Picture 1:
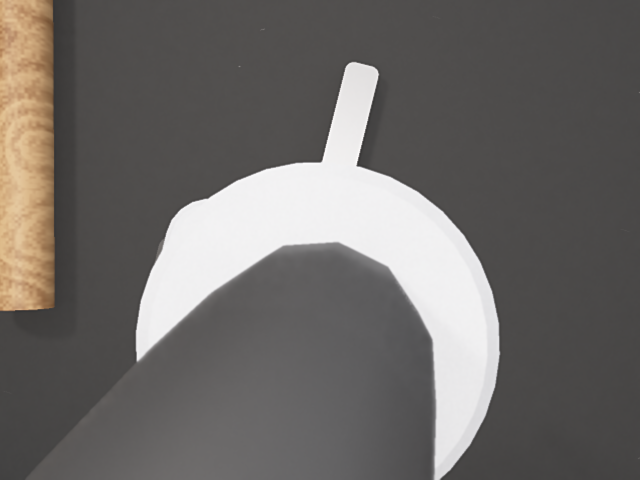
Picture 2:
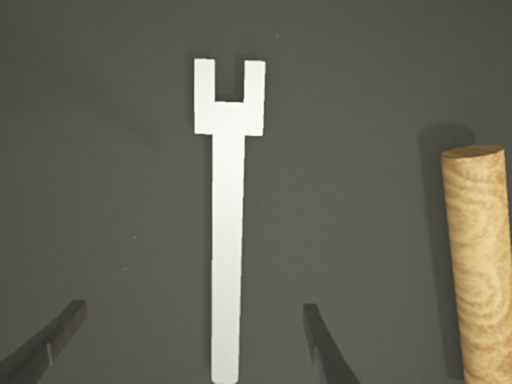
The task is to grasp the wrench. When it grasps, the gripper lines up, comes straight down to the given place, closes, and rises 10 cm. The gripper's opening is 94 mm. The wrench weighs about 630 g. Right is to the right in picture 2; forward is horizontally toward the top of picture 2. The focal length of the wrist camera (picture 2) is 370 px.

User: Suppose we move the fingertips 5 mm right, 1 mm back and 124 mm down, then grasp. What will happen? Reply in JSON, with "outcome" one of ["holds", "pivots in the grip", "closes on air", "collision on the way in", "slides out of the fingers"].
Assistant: {"outcome": "holds"}
